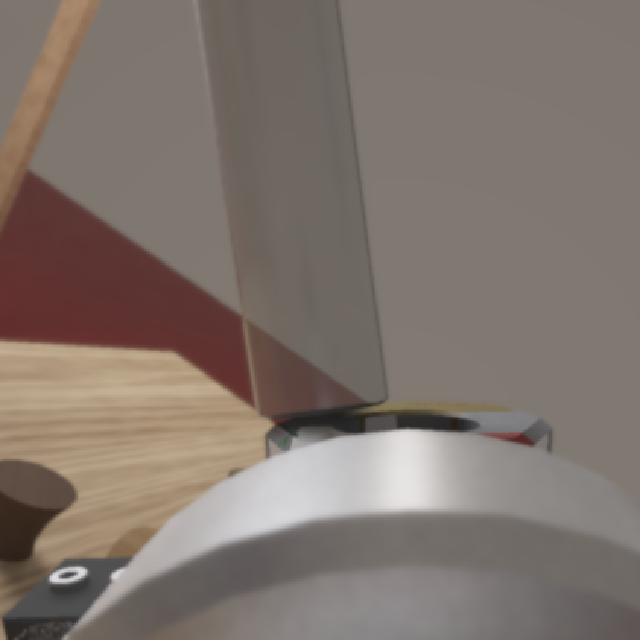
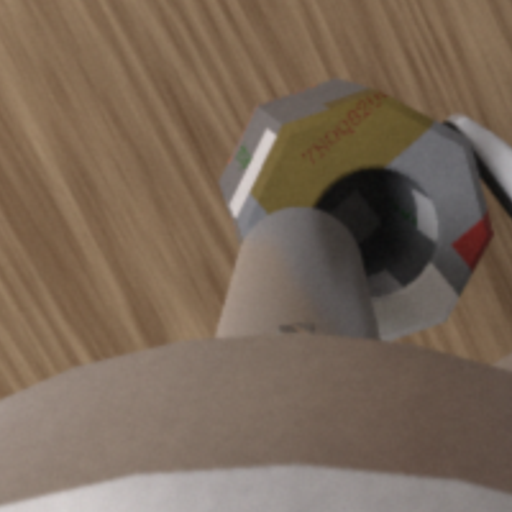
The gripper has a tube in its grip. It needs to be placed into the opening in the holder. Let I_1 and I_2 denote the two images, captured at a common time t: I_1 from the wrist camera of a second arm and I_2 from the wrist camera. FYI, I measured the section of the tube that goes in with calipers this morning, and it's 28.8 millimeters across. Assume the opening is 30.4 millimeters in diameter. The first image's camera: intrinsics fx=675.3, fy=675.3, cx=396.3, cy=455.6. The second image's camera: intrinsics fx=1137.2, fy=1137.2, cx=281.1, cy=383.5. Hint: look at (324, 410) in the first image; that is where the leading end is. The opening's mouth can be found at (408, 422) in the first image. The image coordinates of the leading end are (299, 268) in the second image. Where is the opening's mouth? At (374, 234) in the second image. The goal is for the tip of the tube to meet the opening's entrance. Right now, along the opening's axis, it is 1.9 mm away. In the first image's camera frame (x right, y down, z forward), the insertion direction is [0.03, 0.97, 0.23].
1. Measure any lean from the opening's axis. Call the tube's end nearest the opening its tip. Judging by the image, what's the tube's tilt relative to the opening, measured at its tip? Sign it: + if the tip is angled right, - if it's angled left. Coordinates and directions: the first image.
5.4°
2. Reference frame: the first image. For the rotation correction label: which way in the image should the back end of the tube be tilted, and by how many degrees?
Right, 5.4°
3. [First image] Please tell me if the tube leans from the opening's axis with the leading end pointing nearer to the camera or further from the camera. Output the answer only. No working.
nearer
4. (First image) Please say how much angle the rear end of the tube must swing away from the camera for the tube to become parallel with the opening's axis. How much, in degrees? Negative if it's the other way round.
-5.4
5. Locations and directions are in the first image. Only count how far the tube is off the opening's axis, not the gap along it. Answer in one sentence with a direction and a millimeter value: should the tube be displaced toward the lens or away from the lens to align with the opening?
It should be displaced 7 mm toward the lens.
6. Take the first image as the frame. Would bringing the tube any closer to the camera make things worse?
No
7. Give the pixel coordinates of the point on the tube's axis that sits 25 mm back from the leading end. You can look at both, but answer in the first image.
(308, 294)
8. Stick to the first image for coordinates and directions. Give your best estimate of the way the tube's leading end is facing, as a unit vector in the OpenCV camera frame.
[0.12, 0.98, 0.14]
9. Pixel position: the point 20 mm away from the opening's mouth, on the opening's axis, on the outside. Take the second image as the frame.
(392, 250)
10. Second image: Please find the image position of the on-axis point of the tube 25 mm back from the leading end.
(298, 293)
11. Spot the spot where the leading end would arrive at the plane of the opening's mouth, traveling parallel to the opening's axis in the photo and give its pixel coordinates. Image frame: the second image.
(298, 267)
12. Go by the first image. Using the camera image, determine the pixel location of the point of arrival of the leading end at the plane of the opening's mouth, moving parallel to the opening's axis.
(324, 419)
